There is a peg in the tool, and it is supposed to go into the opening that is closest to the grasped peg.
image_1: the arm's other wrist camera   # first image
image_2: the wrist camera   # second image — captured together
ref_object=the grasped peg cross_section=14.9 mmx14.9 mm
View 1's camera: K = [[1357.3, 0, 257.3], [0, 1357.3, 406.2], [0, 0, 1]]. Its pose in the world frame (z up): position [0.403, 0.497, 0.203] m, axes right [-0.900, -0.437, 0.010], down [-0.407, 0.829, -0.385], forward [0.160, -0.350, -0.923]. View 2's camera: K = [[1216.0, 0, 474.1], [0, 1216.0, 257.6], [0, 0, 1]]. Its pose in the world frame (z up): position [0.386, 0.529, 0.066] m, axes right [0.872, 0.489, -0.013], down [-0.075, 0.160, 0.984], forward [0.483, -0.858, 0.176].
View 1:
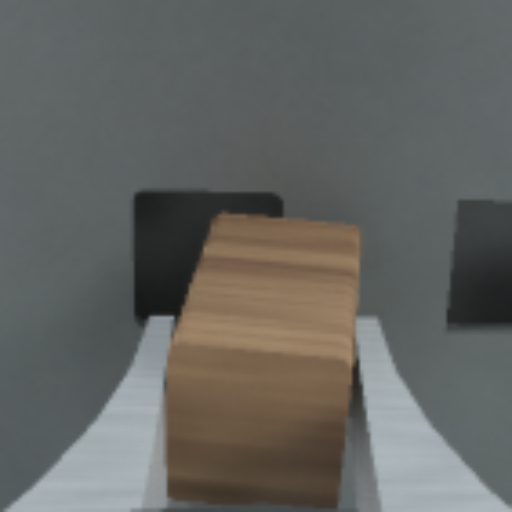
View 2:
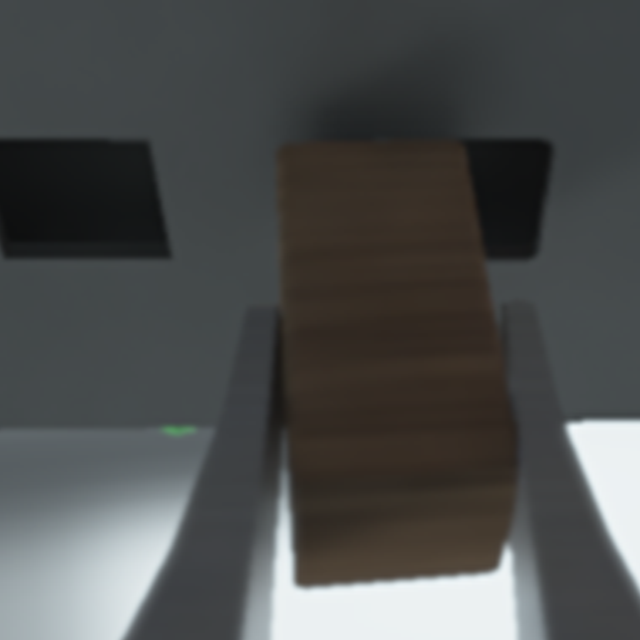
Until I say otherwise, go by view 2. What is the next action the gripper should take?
Swing the peg's rear end 5° left, pivoting on its tip. Roll it 3° counterclockwise, as seen from its rear end. Move the peg 8 mm right and 2 mm to the far side. Then push it straight in.

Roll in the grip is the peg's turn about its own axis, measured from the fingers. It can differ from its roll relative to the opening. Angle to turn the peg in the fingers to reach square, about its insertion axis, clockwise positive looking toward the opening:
-3°

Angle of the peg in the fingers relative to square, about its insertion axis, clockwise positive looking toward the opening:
+3°
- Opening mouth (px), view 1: [207, 262]
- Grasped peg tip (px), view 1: [282, 288]
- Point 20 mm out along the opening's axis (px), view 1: [198, 348]
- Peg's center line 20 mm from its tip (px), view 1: [265, 377]
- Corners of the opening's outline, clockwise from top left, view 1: [131, 189], [284, 193], [280, 331], [135, 328]
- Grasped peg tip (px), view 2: [368, 206]
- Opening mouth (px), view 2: [458, 203]
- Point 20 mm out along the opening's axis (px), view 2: [469, 397]
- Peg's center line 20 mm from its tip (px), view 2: [389, 407]
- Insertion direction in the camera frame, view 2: [-0.05, -0.76, 0.65]
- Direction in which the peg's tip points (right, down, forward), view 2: [-0.13, -0.75, 0.64]
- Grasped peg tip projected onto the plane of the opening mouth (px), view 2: [368, 188]
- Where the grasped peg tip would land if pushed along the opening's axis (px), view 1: [282, 279]

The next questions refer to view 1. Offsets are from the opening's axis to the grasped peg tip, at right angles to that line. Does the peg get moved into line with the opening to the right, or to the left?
left

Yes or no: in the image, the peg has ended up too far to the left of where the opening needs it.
No
